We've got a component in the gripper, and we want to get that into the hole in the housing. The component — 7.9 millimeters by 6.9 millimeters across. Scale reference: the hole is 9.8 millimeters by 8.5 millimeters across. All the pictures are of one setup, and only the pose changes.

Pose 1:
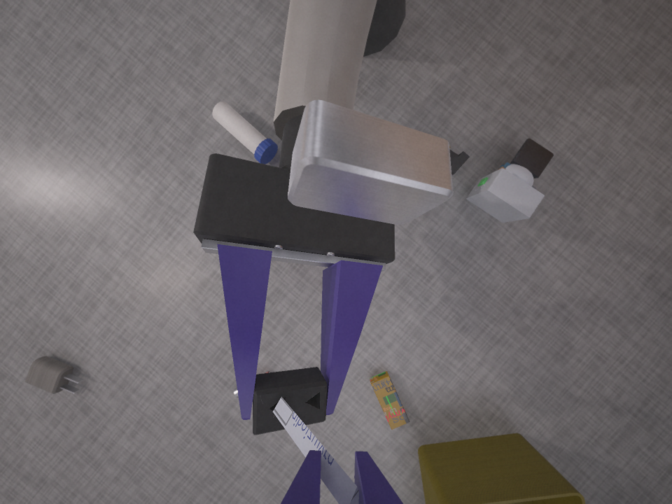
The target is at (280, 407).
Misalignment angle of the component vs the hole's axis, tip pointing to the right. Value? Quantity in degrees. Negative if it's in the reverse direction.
-18
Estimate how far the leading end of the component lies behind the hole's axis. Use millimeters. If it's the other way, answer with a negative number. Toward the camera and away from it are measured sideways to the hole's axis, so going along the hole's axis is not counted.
-2
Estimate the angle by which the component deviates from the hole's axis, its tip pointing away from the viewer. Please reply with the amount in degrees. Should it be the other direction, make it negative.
-4
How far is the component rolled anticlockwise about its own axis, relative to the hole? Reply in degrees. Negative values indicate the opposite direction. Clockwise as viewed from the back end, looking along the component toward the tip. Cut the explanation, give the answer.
23
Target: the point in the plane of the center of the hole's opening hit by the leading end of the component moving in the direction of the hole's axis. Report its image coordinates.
(279, 403)
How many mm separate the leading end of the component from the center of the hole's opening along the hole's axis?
2 mm

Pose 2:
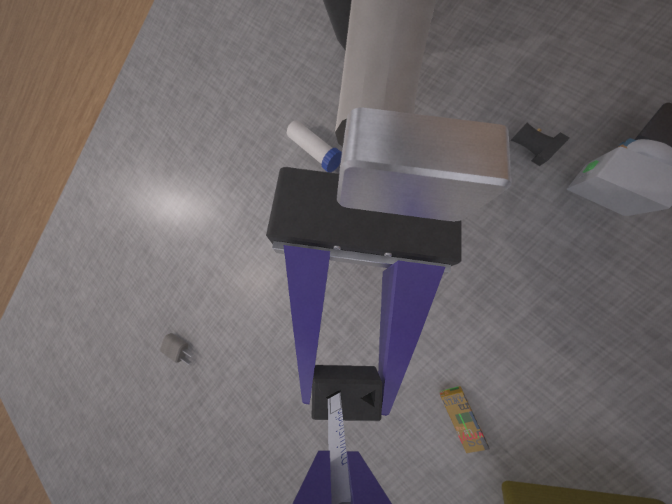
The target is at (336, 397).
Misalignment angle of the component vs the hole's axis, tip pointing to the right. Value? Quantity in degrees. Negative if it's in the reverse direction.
0
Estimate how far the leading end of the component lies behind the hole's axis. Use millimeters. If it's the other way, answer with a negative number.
0
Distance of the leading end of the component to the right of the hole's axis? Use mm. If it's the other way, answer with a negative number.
0
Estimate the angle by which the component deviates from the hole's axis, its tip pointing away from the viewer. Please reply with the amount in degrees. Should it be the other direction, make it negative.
0
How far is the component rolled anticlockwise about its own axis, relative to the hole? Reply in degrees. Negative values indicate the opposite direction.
0
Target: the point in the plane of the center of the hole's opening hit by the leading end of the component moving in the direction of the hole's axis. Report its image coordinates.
(336, 397)
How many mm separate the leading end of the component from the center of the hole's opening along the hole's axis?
1 mm

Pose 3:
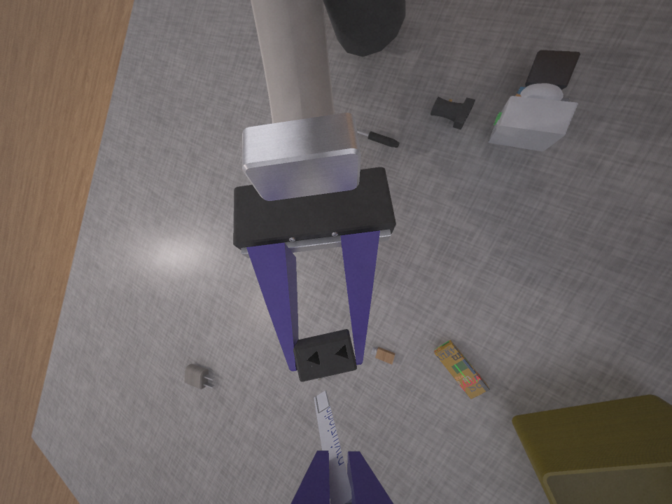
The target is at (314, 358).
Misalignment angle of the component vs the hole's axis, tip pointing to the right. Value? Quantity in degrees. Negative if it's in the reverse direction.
-12
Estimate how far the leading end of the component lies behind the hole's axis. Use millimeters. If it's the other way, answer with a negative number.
9
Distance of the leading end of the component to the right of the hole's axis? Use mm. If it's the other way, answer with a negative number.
8
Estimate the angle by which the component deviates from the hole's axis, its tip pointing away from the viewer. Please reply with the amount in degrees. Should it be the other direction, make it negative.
-3
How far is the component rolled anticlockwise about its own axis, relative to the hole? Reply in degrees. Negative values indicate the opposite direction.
-15
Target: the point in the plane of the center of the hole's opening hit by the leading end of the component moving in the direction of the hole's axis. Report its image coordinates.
(324, 374)
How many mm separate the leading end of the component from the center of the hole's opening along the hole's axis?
28 mm

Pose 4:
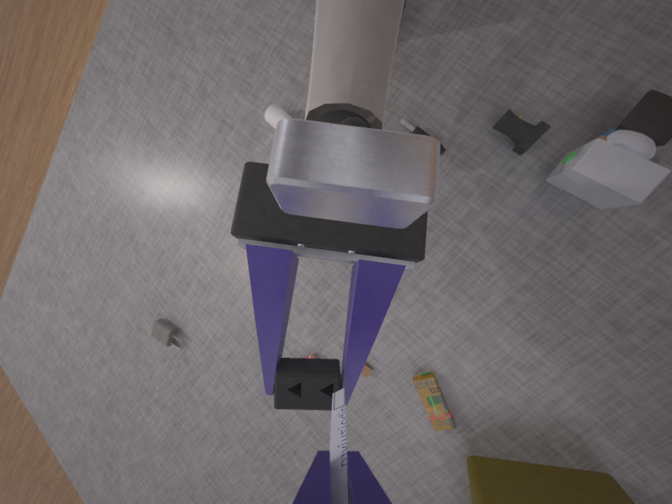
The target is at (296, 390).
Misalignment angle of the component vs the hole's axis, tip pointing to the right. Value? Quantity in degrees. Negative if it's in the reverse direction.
3
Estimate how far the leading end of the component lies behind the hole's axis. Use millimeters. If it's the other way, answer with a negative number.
-5
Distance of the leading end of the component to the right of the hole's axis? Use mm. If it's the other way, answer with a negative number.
26
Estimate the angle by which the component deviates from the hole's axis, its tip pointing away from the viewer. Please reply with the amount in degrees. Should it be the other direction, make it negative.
0
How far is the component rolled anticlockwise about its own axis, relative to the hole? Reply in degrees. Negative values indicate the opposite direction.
0
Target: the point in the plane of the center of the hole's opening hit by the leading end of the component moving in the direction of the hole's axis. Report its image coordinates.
(339, 383)
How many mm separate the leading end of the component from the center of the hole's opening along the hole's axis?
9 mm

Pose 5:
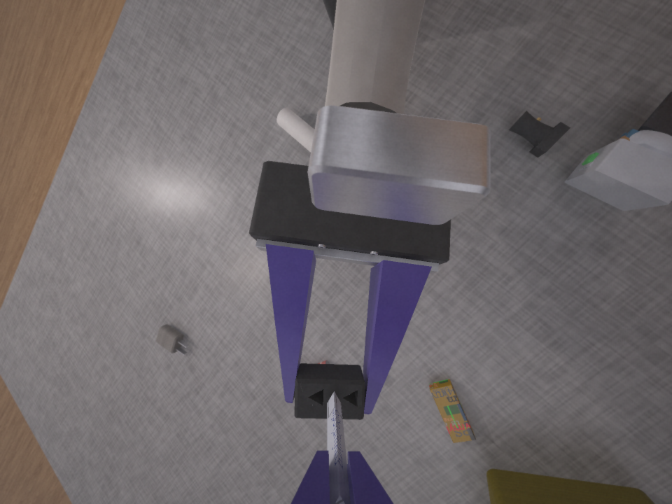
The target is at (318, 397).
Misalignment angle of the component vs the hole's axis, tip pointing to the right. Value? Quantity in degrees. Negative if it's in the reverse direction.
0
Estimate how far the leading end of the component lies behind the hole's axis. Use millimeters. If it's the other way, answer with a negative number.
0
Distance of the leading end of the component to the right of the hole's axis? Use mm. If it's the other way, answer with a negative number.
9
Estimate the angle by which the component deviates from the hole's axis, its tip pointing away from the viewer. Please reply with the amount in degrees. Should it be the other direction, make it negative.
3
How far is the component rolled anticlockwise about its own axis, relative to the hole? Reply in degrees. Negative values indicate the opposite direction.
32
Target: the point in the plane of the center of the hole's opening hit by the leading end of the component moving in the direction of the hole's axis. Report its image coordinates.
(334, 397)
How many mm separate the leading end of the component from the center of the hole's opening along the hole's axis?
2 mm

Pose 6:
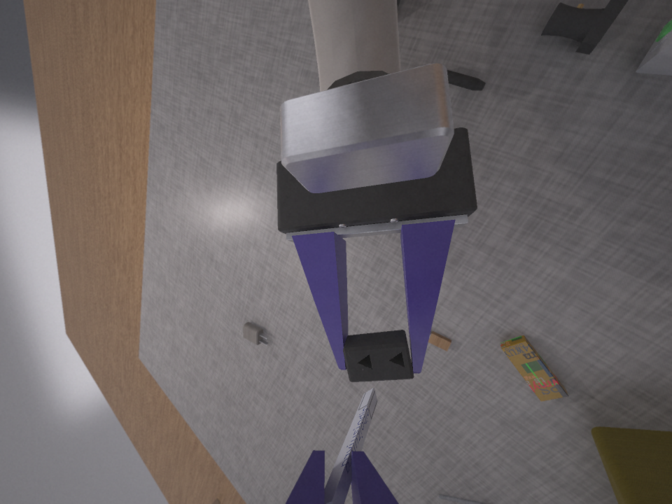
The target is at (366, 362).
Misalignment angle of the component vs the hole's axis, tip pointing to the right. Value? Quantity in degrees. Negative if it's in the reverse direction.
11
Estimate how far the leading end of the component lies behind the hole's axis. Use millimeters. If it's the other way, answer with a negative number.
6
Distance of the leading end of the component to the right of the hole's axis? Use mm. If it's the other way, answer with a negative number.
5
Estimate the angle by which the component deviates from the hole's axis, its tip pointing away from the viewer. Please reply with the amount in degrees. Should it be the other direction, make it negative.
-1
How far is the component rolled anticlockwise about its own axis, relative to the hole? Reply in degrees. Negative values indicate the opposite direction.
3
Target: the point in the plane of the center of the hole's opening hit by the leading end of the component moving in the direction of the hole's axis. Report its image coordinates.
(373, 372)
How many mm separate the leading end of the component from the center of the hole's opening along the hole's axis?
19 mm

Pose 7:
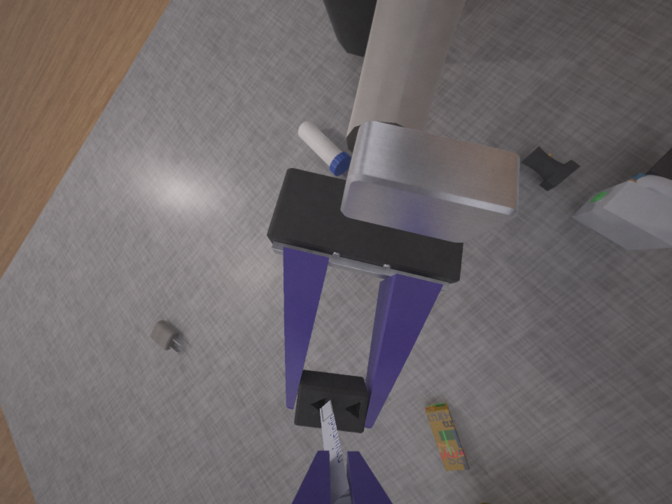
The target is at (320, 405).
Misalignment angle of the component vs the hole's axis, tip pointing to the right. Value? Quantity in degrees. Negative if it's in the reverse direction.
-5
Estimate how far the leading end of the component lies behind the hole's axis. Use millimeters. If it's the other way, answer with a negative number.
1
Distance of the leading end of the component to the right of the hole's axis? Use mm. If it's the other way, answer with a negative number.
4
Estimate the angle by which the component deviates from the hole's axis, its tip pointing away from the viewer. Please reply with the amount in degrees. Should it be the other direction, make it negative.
6
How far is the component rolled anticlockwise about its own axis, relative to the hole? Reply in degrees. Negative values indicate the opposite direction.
15
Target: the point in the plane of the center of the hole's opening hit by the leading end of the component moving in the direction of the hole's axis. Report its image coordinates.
(327, 406)
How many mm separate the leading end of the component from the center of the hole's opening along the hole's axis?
1 mm

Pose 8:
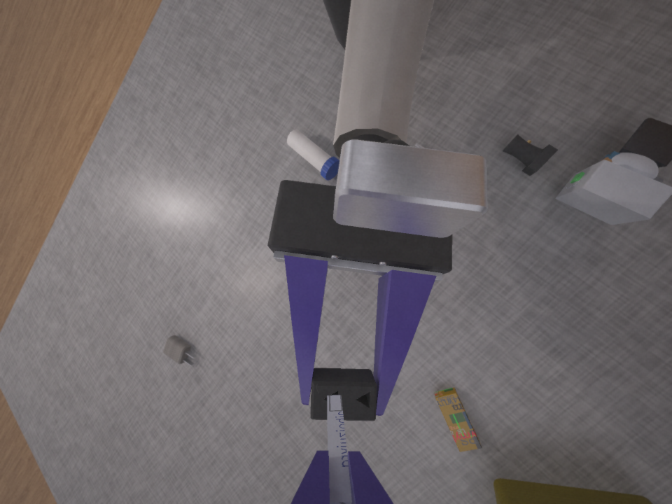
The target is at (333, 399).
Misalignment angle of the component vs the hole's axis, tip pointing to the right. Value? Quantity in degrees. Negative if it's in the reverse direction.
0
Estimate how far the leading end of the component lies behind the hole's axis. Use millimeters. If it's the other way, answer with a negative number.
-6
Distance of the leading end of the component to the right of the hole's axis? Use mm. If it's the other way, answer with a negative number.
1
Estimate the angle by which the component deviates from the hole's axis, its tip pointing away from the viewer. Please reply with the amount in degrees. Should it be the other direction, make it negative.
0
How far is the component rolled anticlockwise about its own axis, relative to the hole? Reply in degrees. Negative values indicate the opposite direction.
-27
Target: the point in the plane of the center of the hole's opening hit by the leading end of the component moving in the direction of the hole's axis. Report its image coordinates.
(333, 388)
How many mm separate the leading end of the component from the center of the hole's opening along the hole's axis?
11 mm
